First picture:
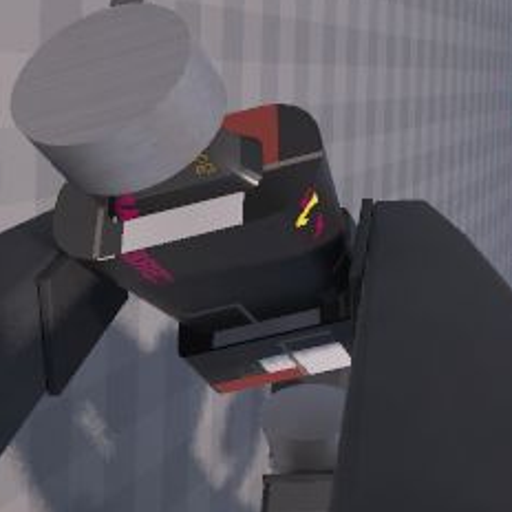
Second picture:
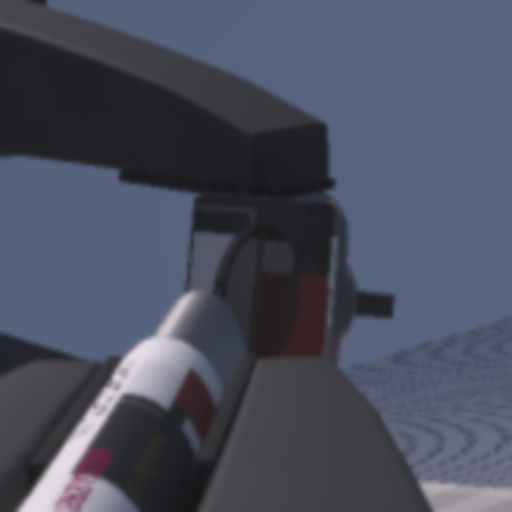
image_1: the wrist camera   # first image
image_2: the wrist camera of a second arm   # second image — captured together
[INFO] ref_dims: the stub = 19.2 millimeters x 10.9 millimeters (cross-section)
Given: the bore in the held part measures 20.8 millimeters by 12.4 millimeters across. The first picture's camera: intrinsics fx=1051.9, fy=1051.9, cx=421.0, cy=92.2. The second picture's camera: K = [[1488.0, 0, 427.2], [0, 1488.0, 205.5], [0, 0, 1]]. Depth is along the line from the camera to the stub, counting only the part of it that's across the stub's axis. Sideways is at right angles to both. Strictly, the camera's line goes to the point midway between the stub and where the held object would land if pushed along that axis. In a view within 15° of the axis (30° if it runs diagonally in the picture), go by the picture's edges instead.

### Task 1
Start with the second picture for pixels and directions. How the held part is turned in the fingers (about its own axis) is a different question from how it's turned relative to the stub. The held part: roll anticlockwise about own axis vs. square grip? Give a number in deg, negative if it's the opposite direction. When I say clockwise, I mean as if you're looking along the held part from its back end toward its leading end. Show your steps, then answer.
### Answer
Across its leading end, its midline runs from (247, 399) to (265, 197)
Square in the fingers, that would run from (256, 399) to (255, 196)
So it's rolled about 5° anticlockwise
Final answer: 5
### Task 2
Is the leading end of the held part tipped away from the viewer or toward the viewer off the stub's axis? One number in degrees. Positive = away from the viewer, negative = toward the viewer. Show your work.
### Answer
Leading end at (256, 297)
50 mm back along its center line: (292, 298)
If it were straight, that would be at (289, 225)
The difference has a component of 62.2 px away from the viewer
At about 5.57 px/mm, that's 62.2 / 5.57 = 11.2 mm
Its back end leans asin(11.2 / 50) = 13° that way, so its leading end points toward the viewer
Final answer: -13
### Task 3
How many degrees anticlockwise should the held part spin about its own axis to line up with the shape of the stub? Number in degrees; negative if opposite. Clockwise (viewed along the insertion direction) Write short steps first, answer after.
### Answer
Across its leading end, its midline runs from (247, 399) to (265, 197)
Matched to the stub, that would run from (256, 399) to (255, 196)
So it's rolled about 5° anticlockwise
Final answer: -5
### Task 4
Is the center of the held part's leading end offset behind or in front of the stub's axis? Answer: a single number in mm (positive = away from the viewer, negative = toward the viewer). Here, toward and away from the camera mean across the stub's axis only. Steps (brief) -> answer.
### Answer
The second picture: leading end at (256, 297), stub at (203, 367)
The first picture: leading end at (297, 321), stub at (309, 411)
Let g be the gap along the axis, d the offset away from the second picture's camera, and s the offset to the right in the second picture
s ≈ 2.2 mm
In the second picture it looks 12.0 mm out along the axis: 0.33 g - 0.94 d + 0.02 s = 12.0
In the first picture it looks 1.3 mm across the axis (right is positive): -0.98 d - 0.2 s = 1.3
Solving: g = 31.2 mm, d = -1.8 mm
Final answer: -1.8
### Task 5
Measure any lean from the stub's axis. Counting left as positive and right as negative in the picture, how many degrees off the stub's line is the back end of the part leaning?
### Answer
-7°
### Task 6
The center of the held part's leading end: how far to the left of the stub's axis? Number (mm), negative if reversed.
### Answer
-2.2
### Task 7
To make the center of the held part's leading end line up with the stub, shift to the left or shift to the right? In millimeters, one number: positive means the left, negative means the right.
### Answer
2.2
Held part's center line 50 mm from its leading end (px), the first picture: (162, 150)
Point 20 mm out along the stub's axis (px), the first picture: (299, 365)
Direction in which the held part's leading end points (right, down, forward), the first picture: [0.26, 0.61, 0.75]
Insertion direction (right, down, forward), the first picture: [0.01, 0.63, 0.78]
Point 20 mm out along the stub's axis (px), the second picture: (225, 323)
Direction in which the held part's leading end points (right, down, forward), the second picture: [-0.01, -0.06, -1.00]
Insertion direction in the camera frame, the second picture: [0.00, 0.19, -0.98]
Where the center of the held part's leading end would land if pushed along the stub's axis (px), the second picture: (226, 362)
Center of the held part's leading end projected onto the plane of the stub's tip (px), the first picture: (313, 397)
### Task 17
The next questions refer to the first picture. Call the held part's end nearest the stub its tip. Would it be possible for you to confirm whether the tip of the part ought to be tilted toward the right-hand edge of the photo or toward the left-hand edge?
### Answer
It ought to be tilted toward the left-hand edge.
